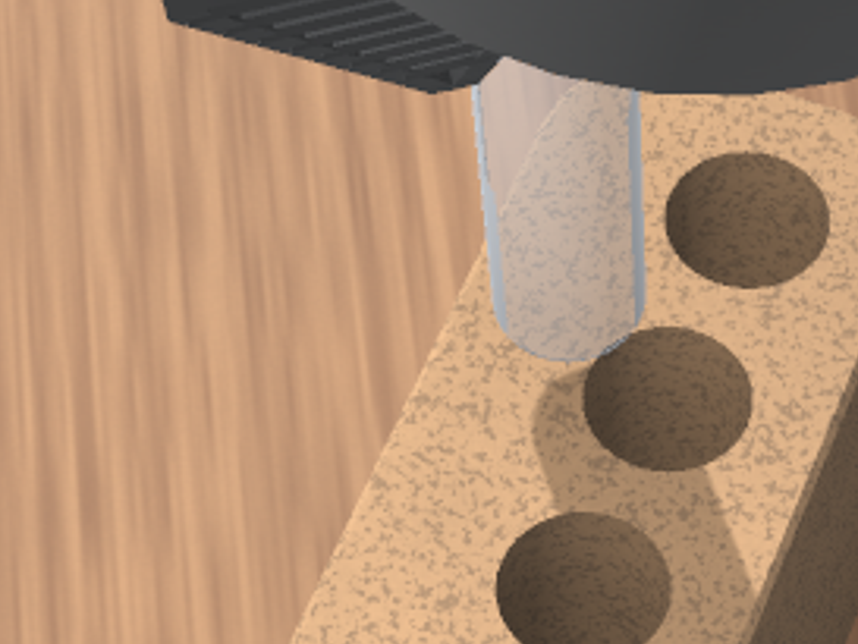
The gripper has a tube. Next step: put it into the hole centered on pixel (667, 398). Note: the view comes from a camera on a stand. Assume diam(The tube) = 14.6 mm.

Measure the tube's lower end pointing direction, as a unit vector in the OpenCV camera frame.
[0.01, 0.47, 0.88]
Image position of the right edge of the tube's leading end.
(638, 299)
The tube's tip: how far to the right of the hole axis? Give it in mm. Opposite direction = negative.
-9.4
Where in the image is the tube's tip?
(569, 300)
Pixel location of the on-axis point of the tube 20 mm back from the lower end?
(562, 189)
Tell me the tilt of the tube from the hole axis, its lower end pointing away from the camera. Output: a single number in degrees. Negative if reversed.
3.4
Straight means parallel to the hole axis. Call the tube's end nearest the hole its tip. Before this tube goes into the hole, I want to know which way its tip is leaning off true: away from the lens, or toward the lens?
Away from the lens
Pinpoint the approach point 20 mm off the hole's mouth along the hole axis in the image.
(671, 282)
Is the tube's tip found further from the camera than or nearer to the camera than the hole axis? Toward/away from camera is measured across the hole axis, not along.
further
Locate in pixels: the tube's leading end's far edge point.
(570, 240)
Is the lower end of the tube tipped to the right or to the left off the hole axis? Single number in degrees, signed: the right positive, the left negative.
1.5
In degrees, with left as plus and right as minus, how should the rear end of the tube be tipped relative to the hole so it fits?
-1.5°
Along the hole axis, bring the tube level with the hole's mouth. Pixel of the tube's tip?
(569, 333)
